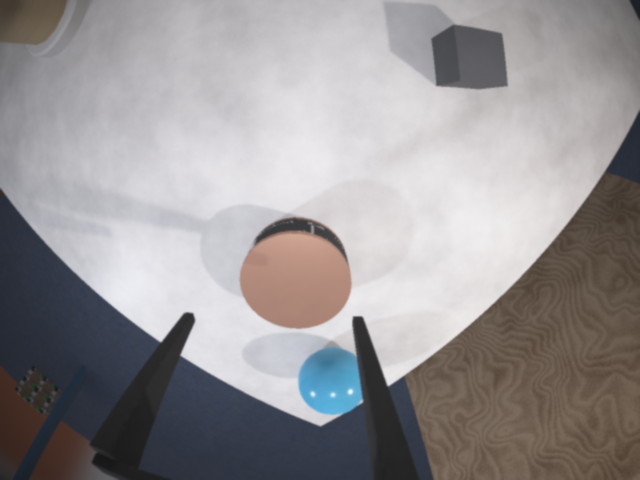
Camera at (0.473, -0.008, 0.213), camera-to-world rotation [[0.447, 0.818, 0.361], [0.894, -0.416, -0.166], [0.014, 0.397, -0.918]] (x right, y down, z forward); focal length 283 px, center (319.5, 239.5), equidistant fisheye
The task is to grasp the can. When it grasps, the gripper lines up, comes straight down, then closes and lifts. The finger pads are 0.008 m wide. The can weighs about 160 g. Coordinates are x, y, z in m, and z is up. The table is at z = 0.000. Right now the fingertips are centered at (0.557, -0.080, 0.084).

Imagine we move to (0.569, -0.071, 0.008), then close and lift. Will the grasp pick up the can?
Yes

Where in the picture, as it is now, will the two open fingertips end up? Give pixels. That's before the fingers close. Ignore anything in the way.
(243, 268) and (357, 268)

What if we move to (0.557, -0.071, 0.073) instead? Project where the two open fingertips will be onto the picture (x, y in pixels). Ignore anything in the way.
(210, 301) and (363, 302)

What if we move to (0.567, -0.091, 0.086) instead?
(192, 334) and (343, 339)

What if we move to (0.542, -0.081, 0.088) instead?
(177, 302) and (341, 306)
